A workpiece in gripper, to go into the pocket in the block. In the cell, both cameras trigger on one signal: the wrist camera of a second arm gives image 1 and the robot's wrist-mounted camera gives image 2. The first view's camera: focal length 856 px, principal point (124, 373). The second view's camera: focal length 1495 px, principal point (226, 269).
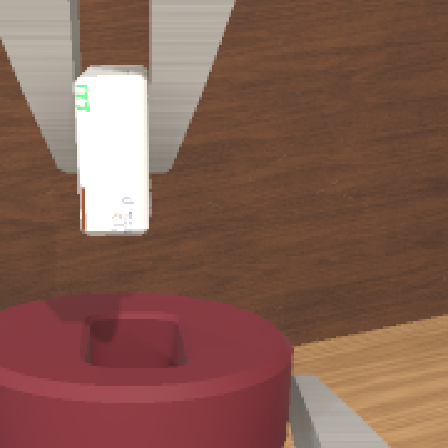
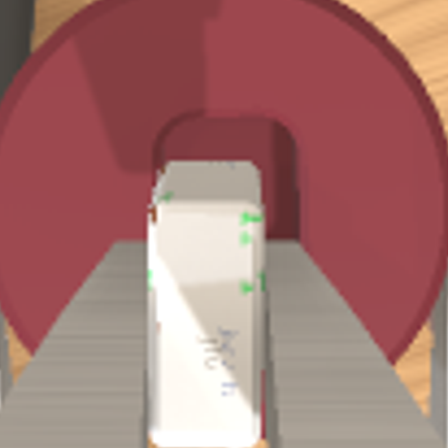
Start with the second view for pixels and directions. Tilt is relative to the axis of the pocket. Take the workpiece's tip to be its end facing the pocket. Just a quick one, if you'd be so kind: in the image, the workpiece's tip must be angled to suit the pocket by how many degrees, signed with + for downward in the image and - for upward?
+4°
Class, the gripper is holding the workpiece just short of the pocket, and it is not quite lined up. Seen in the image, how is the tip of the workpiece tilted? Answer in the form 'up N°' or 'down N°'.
up 4°
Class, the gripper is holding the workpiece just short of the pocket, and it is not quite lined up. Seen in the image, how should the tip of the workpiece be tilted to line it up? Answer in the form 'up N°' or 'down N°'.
down 4°
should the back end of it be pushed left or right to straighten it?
right
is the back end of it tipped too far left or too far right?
left
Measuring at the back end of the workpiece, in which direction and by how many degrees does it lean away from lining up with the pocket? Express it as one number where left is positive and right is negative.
+2°
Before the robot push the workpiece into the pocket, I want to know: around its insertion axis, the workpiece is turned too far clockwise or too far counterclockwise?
Too far clockwise
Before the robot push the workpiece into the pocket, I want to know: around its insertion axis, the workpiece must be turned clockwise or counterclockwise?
Counterclockwise
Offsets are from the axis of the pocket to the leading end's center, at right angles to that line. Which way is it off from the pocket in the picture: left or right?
Left
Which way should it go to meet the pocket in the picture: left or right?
Right
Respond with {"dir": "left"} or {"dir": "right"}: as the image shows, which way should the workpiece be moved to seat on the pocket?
{"dir": "right"}
